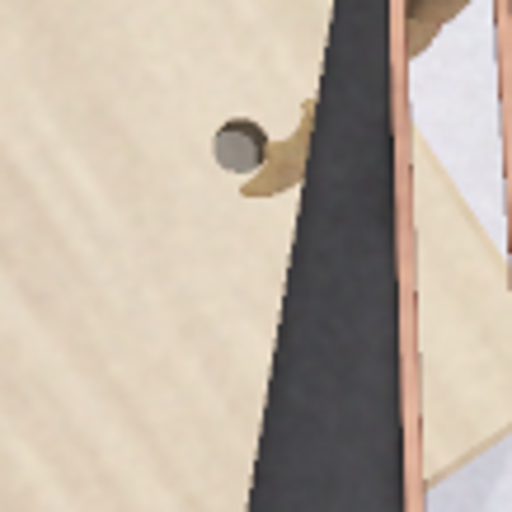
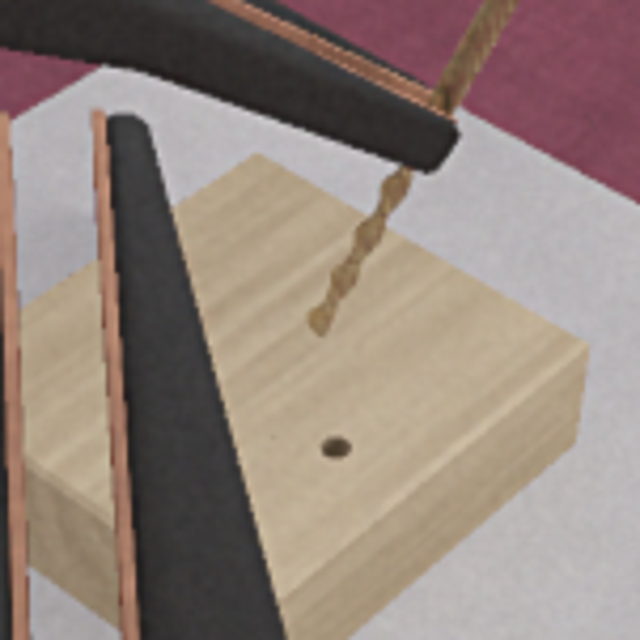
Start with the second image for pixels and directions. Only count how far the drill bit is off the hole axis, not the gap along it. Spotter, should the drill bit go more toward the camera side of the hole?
No
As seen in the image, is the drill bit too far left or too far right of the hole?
Too far left
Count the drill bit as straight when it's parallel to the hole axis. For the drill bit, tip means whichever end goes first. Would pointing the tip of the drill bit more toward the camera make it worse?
No
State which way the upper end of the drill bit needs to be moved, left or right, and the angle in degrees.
Left, 18 degrees
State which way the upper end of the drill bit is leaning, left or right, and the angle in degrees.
Right, 18 degrees
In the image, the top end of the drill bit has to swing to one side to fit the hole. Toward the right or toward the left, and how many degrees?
Toward the left, 18°
